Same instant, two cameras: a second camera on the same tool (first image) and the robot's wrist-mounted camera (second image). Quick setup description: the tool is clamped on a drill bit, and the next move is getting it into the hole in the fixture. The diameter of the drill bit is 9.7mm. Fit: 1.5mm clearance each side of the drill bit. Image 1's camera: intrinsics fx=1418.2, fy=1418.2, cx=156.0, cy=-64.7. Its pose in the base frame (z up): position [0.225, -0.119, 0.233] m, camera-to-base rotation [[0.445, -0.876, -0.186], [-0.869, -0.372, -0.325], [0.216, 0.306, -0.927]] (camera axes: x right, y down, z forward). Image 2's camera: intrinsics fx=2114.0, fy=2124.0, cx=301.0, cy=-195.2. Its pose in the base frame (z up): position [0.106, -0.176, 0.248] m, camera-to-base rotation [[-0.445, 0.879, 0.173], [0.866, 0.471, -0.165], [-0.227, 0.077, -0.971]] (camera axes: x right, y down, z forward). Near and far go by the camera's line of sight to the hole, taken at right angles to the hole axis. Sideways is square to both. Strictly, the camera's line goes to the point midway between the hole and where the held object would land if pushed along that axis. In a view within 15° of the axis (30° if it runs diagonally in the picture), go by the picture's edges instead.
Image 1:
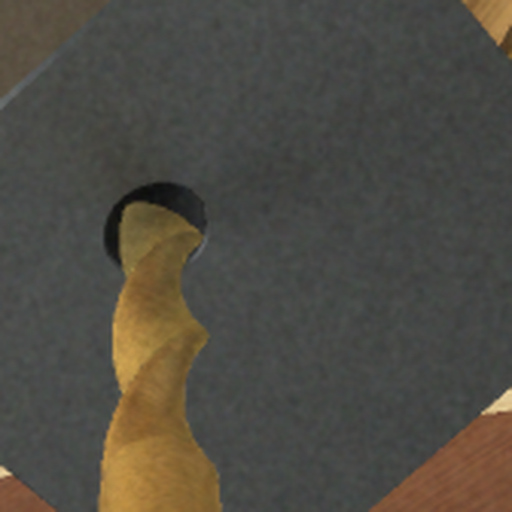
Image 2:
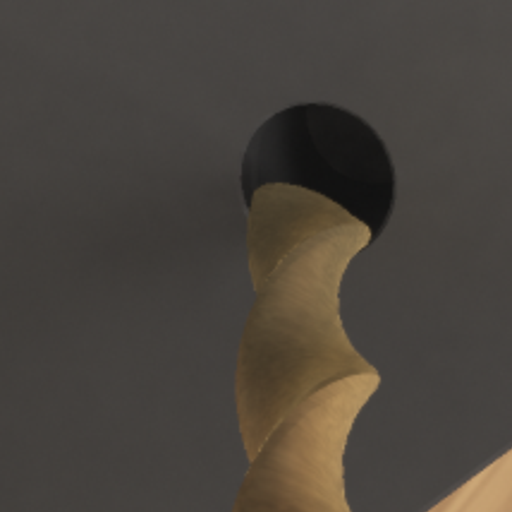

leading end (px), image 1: (161, 225)
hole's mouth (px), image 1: (156, 230)
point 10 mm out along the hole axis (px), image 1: (175, 274)
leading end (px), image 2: (308, 217)
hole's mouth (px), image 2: (315, 182)
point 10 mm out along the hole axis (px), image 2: (286, 214)
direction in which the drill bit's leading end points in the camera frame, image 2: [0.01, -0.20, 0.98]
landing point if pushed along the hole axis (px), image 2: (315, 208)
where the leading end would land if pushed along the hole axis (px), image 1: (156, 214)
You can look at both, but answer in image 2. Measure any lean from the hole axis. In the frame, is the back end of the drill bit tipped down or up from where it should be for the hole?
down
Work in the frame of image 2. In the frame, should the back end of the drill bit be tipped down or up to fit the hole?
up
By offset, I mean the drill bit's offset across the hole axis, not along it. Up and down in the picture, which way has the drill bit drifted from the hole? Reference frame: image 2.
Down
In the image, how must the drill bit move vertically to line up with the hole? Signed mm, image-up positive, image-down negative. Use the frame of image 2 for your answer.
+2.2 mm
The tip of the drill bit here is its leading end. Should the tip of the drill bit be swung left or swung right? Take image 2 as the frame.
It should be swung right.
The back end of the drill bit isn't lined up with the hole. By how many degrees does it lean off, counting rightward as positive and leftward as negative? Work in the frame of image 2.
+13°
